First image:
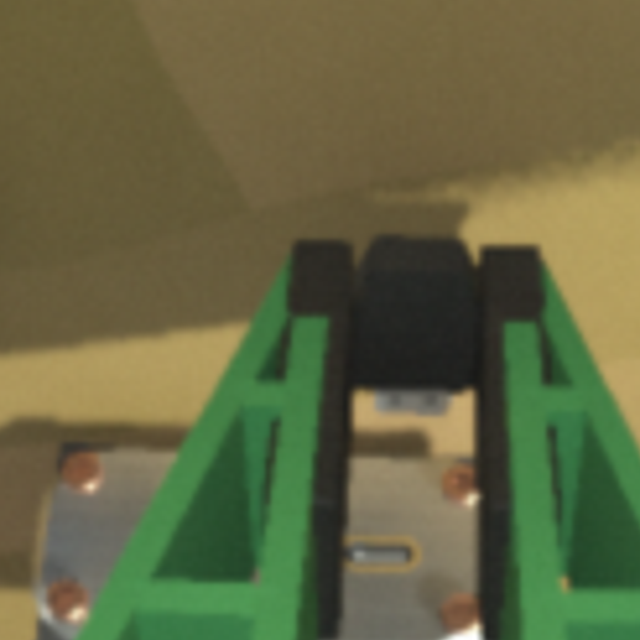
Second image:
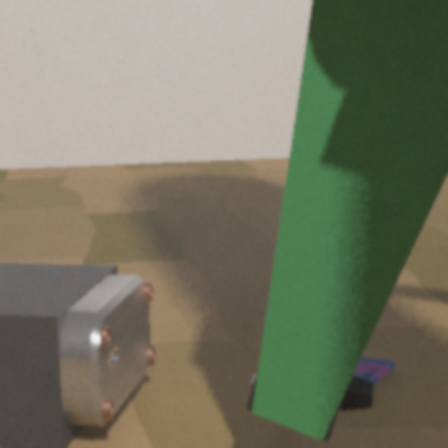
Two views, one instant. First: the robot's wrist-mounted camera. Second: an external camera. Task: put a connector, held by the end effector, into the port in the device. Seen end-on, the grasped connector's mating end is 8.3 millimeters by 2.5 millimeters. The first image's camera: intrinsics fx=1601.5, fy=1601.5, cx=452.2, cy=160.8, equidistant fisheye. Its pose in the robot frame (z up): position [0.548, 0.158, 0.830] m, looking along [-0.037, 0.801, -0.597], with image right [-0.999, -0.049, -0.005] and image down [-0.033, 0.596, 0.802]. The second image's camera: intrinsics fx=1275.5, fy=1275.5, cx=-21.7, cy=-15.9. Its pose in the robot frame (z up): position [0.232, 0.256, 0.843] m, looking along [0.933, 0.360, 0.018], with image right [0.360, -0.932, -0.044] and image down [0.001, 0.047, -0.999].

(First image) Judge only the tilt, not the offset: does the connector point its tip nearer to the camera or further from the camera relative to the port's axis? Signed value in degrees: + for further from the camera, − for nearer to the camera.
-3
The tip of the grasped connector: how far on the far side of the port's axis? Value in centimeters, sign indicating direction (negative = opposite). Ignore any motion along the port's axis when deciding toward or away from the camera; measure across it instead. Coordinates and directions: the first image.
+0.24
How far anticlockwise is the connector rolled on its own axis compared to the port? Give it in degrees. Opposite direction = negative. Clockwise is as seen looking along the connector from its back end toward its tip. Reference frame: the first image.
0
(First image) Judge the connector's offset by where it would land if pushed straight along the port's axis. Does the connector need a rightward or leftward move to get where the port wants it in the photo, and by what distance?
Leftward, 3.9 mm
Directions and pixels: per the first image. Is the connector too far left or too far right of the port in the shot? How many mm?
Right, 3.9 mm
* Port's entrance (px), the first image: [378, 553]
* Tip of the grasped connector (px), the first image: [412, 405]
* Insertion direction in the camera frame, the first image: [-0.03, 0.60, 0.80]
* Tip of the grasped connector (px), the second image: [252, 381]
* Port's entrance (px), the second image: [113, 359]
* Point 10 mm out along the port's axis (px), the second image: [152, 361]
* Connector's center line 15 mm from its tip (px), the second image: [316, 388]
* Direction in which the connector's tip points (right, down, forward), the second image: [-0.94, 0.00, 0.35]
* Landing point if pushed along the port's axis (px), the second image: [110, 373]
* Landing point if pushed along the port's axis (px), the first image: [410, 536]
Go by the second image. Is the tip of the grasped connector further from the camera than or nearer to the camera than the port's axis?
Nearer
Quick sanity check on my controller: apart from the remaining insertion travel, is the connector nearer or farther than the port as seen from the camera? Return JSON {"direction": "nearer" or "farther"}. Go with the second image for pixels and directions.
{"direction": "nearer"}
